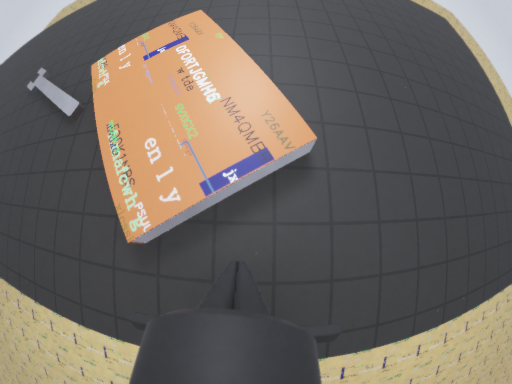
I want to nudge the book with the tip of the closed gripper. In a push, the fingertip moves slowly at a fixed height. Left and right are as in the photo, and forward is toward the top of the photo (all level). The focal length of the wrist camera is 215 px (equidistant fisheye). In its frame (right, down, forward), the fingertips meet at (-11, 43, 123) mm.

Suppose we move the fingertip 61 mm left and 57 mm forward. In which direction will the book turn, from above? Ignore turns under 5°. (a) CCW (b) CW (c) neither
b

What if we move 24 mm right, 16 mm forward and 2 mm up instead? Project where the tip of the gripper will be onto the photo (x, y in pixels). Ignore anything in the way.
(278, 236)

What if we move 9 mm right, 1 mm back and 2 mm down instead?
(253, 265)
